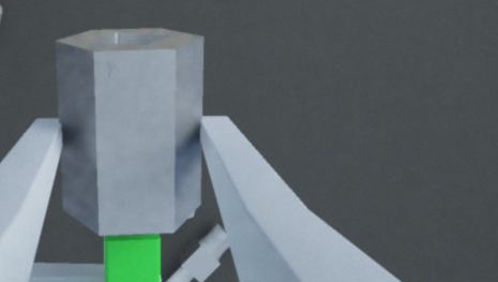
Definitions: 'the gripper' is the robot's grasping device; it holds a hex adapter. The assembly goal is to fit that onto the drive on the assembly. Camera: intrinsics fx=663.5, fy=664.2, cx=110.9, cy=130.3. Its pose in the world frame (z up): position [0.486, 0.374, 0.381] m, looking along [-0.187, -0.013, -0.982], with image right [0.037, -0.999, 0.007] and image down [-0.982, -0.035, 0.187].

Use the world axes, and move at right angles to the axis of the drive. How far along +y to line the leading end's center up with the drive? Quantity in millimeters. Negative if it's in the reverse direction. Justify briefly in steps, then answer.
Move right ≈ -0.4 mm, along [0.05, -1.00, 0.03]
Move to the far side ≈ 2.6 mm, along [0.11, -0.03, -0.99]
y: -0.4 × -1.0 + 2.6 × -0.03 = 0.3 mm
Final answer: 0.3

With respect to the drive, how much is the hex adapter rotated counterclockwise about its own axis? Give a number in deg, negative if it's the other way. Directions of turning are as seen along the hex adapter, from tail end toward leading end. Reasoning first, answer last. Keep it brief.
Across its leading end, its midline runs from (80, 198) to (188, 219)
Matched to the drive, that would run from (72, 210) to (191, 206)
So it's rolled about 30° clockwise
Final answer: -30

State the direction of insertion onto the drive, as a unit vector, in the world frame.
[-0.99, -0.06, -0.11]

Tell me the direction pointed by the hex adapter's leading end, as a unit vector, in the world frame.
[-0.99, -0.06, -0.11]

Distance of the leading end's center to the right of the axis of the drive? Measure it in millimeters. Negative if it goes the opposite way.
0.4

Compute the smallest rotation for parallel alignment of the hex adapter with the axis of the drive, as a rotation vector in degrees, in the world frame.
[0, 0, 0]

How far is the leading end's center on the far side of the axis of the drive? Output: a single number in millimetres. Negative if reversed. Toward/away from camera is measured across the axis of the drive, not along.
-2.6

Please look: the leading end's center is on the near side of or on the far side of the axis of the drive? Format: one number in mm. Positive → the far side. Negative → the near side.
-2.6

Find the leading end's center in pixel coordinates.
(132, 208)

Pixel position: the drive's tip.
(130, 228)

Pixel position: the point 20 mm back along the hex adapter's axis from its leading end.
(130, 124)

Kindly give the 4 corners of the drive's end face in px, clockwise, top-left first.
(102, 217), (154, 216), (160, 239), (104, 241)

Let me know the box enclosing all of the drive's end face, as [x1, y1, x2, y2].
[102, 216, 160, 241]

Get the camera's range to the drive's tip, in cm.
15.8 cm

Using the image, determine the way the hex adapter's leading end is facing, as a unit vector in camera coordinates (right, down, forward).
[0.02, 0.95, 0.30]

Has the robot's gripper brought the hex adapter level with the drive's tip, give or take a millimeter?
no

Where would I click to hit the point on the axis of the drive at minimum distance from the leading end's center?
(130, 204)

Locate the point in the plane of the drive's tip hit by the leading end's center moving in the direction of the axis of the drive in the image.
(132, 233)
